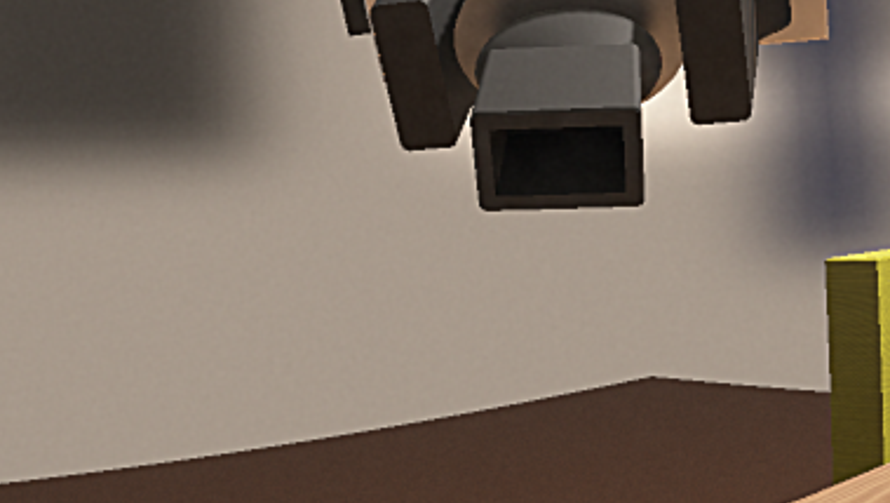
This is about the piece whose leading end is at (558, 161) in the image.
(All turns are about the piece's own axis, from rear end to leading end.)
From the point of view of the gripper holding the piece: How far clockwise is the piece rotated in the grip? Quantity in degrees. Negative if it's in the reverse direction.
-6
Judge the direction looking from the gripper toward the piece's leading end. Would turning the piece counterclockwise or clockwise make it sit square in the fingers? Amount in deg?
clockwise, 6 degrees
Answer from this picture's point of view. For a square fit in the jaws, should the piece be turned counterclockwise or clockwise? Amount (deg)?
counterclockwise, 6 degrees
